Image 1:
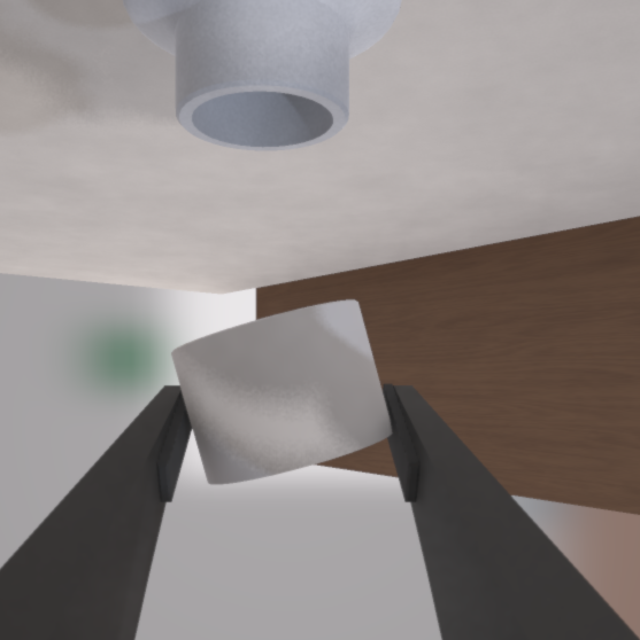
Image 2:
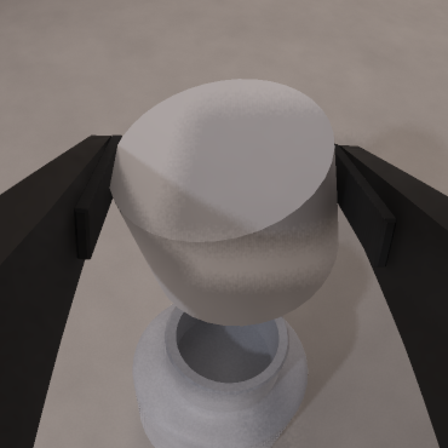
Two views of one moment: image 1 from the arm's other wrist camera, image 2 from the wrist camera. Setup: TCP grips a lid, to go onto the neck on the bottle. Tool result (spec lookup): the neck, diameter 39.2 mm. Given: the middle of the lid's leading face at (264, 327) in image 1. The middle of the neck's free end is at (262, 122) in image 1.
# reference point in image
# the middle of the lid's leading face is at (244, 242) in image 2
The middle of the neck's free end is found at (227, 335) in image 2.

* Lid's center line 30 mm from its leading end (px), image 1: (298, 450)
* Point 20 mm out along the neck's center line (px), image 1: (262, 210)
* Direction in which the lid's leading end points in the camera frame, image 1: [-0.27, -0.96, -0.05]
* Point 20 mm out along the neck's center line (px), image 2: (234, 303)
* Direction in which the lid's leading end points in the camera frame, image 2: [0.24, 0.71, 0.66]
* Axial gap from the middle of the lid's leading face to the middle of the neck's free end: 4.66 cm
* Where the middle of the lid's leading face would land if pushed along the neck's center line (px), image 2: (227, 330)
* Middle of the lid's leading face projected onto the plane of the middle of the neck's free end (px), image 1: (264, 124)
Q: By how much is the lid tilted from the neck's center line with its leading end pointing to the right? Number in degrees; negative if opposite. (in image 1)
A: -15.5
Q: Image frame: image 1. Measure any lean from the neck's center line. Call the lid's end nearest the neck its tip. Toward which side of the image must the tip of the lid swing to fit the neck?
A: Right
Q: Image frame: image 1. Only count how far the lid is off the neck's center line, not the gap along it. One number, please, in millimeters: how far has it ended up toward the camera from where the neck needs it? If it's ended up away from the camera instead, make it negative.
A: -1.6 mm
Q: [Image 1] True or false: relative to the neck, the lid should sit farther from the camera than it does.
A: False
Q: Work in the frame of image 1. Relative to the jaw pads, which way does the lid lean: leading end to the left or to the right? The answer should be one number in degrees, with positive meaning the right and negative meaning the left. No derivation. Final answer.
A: -15.5
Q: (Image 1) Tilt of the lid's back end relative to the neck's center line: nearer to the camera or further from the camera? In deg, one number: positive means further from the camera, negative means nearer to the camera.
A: -0.7
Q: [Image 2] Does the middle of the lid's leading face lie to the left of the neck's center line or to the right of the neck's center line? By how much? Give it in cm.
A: Left, 0.05 cm
